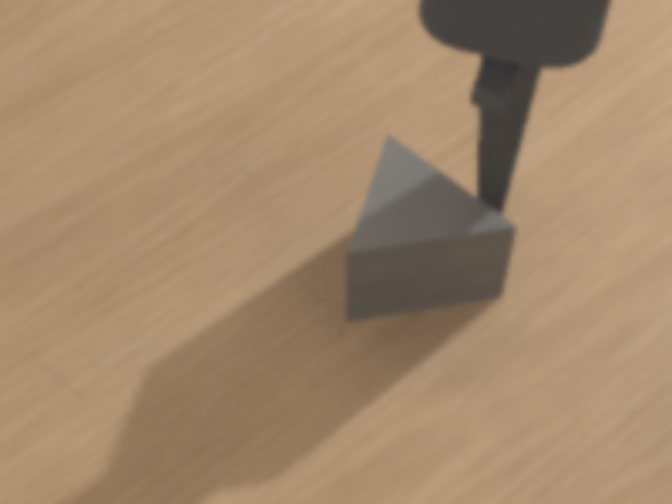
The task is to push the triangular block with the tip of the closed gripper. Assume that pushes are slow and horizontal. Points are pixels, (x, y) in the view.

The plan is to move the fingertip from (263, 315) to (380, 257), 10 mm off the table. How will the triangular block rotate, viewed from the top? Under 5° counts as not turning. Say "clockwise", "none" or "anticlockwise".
none
